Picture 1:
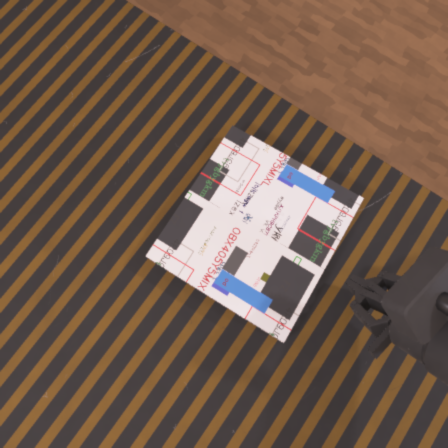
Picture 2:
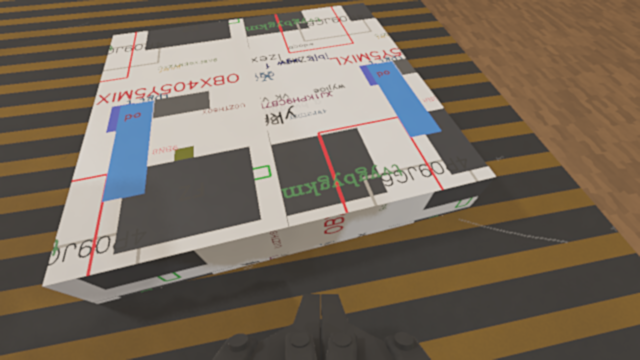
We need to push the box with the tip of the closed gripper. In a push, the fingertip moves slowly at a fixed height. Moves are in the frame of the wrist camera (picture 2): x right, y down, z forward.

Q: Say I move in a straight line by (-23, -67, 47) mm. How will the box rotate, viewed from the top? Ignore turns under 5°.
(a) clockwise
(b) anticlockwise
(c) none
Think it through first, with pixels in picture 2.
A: The push goes from (320, 318) to (275, 139).
In picture 2, it goes mostly up.
The center of mass is at (267, 111). Projected to the push's height, it's at (265, 102).
The push's line passes through the center of mass.
Pushing up, through the center of mass, slides it with almost no turn.
Answer: c
